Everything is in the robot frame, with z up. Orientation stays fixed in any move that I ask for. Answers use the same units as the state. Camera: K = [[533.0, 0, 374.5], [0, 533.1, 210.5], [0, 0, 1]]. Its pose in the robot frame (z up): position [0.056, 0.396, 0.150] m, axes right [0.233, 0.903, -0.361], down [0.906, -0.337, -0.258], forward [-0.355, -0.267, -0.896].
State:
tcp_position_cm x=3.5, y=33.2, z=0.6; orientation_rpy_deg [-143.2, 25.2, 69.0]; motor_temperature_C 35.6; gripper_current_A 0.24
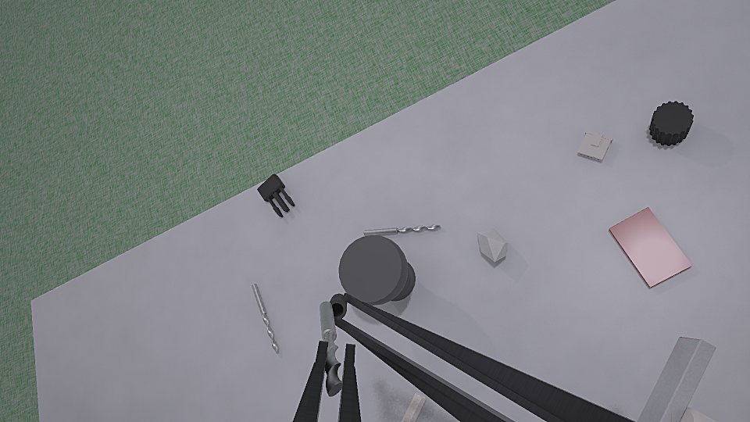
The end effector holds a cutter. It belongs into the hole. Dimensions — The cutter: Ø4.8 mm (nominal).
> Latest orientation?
[-143.2, 25.2, 69.0]

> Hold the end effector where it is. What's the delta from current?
x=0.0, y=0.0, z=0.0

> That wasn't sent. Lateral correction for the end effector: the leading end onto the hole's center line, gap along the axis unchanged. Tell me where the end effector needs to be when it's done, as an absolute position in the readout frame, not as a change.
x=3.7, y=33.5, z=0.4
